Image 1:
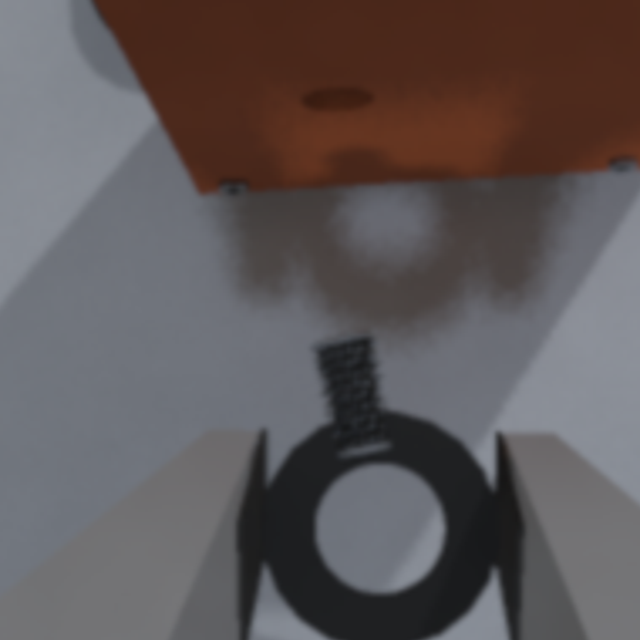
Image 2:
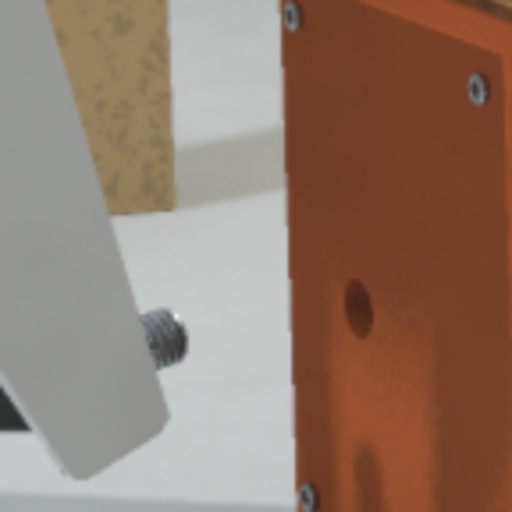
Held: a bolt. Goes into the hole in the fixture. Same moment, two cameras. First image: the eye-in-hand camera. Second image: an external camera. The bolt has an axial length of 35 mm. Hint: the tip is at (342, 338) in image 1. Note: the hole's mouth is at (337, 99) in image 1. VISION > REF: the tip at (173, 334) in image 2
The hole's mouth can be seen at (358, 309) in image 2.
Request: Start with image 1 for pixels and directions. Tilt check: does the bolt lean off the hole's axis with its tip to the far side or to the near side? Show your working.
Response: If it were straight, the bolt would be seen about 81° from end-on
It's seen about 85° from end-on
Its back end leans 85 - 81 = 4° to the far side, so its tip points to the near side
Answer: near side
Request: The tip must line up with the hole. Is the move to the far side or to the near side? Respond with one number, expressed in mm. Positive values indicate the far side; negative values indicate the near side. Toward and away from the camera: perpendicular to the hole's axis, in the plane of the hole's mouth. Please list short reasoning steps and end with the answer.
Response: Image 1: tip at (342, 338), hole at (337, 99)
Image 2: tip at (173, 334), hole at (358, 309)
Let g be the gap along the axis, d the offset away from image 1's camera, and s the offset to the right in image 1
s ≈ -0.8 mm
In image 1 it looks 26.1 mm out along the axis: 0.95 g + 0.32 d = 26.1
In image 2 it looks -1.1 mm across the axis (down is positive): 0.94 d + 0.34 s = -1.1
Solving: g = 27.8 mm, d = -0.9 mm
Answer: 0.9
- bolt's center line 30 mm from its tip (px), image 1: (394, 599)
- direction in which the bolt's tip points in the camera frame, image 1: [-0.19, -0.98, 0.02]
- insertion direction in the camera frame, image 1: [-0.05, -0.99, 0.10]
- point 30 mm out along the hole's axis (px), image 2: (162, 344)
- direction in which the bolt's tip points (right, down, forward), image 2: [0.79, -0.16, 0.59]
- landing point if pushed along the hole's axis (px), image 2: (355, 301)
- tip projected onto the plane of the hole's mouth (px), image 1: (330, 97)
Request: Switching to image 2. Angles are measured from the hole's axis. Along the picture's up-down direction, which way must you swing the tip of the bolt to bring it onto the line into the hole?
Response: Downward
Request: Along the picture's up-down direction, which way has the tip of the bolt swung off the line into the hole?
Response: Upward
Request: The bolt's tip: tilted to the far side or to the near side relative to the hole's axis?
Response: far side
